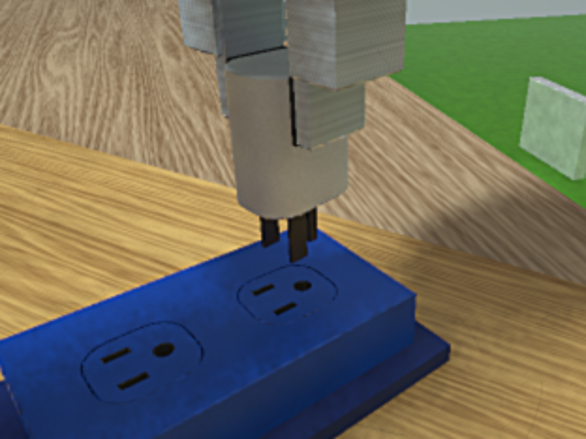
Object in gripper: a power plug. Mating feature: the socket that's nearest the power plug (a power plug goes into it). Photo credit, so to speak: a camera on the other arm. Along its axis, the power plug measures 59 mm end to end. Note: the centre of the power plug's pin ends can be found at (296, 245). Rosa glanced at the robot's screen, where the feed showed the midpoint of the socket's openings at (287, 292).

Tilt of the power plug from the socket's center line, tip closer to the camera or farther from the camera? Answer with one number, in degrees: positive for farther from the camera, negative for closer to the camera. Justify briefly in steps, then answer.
Tip at (296, 245)
50 mm back along its center line: (289, 91)
If it were straight, that would be at (288, 92)
The difference has a component of 0.2 px farther from the camera
At about 1.11 px/mm, that's 0.2 / 1.11 = 0.2 mm
Its top leans asin(0.2 / 50) = 0° that way
So: 0
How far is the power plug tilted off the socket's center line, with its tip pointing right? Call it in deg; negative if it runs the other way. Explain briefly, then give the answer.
Tip at (296, 245)
50 mm back along its center line: (289, 91)
If it were straight, that would be at (288, 92)
The difference has a component of 1.1 px right
At about 3.67 px/mm, that's 1.1 / 3.67 = 0.3 mm
Its top leans asin(0.3 / 50) = 0° that way
So: 0
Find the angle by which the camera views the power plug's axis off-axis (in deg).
58°
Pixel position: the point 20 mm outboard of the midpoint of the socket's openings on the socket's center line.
(284, 240)
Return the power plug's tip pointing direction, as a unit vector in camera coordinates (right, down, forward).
[-0.03, 0.88, 0.48]
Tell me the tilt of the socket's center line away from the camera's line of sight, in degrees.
53°
